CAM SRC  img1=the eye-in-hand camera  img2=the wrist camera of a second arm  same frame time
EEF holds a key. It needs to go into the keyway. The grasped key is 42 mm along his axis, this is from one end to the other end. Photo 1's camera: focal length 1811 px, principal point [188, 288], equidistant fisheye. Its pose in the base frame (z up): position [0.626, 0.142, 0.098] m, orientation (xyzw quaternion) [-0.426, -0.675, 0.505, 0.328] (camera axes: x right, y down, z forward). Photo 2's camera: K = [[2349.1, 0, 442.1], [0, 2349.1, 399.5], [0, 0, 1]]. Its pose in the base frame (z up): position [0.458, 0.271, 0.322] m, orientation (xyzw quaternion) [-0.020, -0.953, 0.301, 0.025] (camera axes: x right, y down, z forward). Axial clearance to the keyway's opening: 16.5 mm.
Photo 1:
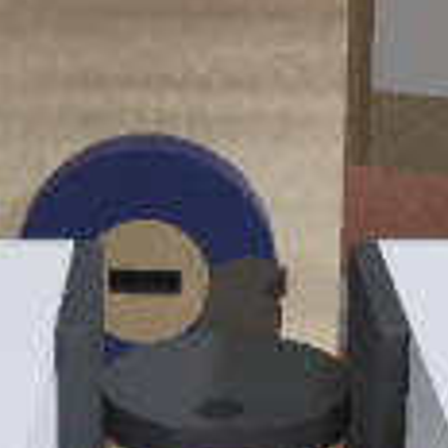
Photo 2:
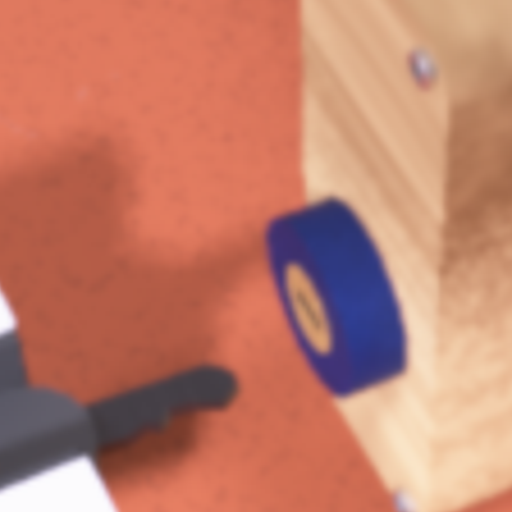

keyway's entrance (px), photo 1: [144, 282]
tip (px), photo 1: [256, 270]
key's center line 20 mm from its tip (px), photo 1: [238, 346]
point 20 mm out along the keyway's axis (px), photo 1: [140, 337]
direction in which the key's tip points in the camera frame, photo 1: [0.11, -0.35, 0.93]
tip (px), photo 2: [237, 381]
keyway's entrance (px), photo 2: [308, 309]
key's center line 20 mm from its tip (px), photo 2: [102, 428]
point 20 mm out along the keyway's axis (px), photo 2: [184, 357]
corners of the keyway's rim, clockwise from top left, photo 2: [296, 284], [320, 322], [320, 334], [296, 295]
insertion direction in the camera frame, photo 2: [0.88, -0.37, 0.29]
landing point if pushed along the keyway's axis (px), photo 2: [342, 339]
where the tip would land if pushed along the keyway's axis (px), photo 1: [250, 229]

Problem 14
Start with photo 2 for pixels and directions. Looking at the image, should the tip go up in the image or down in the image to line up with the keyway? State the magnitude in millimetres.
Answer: 6 mm up

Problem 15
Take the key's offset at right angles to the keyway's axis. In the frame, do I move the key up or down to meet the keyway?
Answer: up

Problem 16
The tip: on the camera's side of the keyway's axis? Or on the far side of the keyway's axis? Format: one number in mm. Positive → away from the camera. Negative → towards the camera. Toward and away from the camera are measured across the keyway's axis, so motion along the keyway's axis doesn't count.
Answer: -11

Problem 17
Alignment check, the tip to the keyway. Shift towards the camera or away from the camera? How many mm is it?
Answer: 11 mm away

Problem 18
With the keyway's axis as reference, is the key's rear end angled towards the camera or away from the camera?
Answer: away

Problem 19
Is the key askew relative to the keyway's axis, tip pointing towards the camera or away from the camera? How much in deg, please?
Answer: 7° towards

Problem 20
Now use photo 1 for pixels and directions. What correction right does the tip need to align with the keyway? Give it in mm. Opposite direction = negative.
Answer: -11

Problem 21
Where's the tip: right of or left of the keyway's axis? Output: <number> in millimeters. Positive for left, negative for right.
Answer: -11
